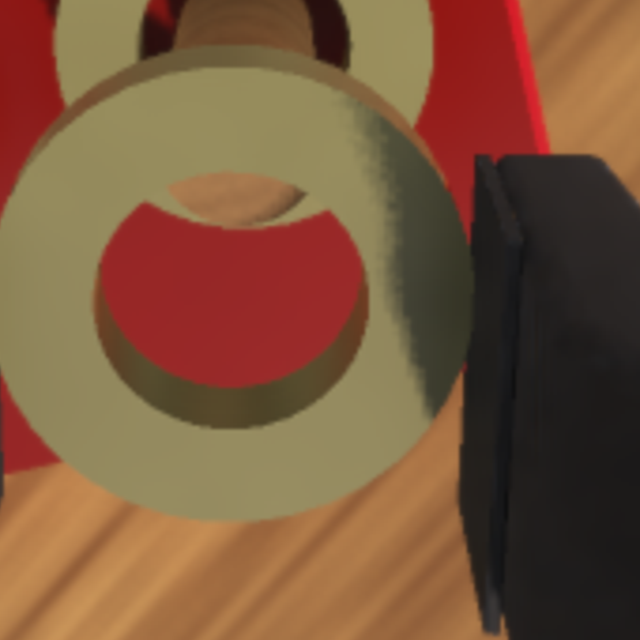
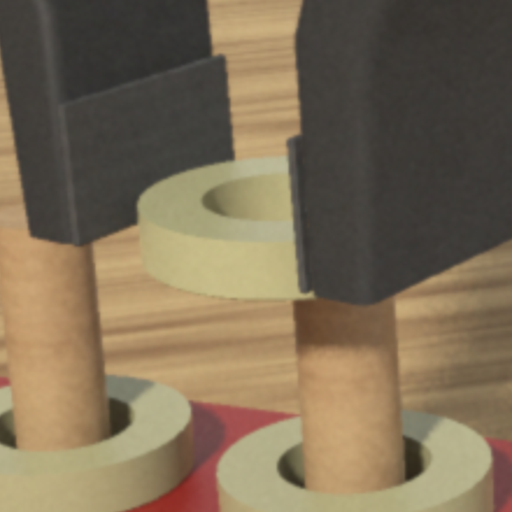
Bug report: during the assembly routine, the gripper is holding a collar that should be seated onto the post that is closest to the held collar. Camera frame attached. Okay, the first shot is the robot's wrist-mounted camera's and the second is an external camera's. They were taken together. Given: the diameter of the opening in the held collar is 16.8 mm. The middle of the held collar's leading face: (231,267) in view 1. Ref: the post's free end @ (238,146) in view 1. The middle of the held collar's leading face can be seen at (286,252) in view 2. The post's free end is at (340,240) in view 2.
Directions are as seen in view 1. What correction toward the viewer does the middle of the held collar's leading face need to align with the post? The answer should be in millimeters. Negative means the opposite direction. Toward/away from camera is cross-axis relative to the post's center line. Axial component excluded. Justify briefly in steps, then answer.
View 1: leading end at (231,267), post at (238,146)
View 2: leading end at (286,252), post at (340,240)
Let g be the gap along the axis, d the offset away from view 1's camera, and s the offset to the right in view 1
s ≈ -0.1 mm
In view 1 it looks 7.8 mm out along the axis: 0.3 g + 0.95 d = 7.8
In view 2 it looks -0.9 mm out along the axis: 0.95 g - 0.22 d - 0.21 s = -0.9
Solving: g = 0.9 mm, d = 7.9 mm
=> +7.9
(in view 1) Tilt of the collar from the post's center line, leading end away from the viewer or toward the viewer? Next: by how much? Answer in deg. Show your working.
If it were straight, the collar would be seen about 22° from end-on
It's seen about 21° from end-on
Its rear end leans 22 - 21 = 1° toward the viewer, so its leading end points away from the viewer
=> away, 1°
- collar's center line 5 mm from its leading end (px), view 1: (231,297)
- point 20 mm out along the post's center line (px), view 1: (232,262)
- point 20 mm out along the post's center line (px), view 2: (328,55)
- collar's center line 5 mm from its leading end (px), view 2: (284,206)
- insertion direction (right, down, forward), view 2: [0.06, 0.96, 0.26]
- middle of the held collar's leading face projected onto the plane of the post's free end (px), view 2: (287,261)
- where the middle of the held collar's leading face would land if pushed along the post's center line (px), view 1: (231,262)
